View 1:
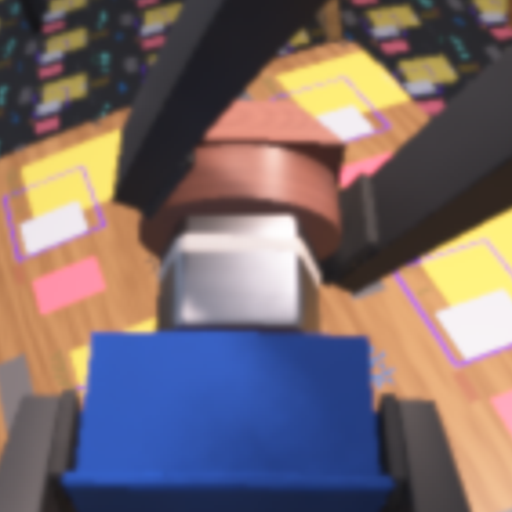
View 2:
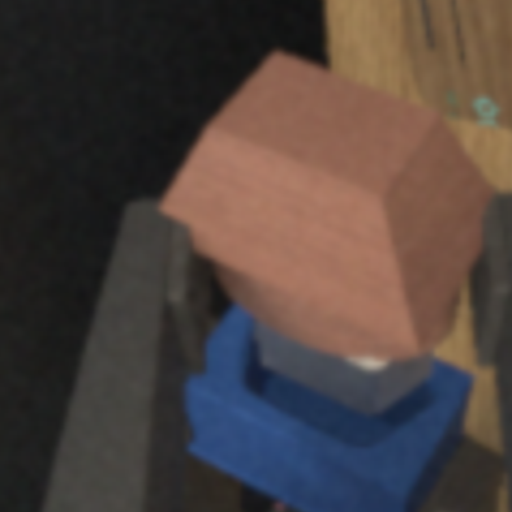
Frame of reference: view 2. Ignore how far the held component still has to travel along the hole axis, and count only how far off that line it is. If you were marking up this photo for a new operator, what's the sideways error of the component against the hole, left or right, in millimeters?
Right, 1.2 mm

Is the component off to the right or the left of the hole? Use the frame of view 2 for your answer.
It's off to the right.
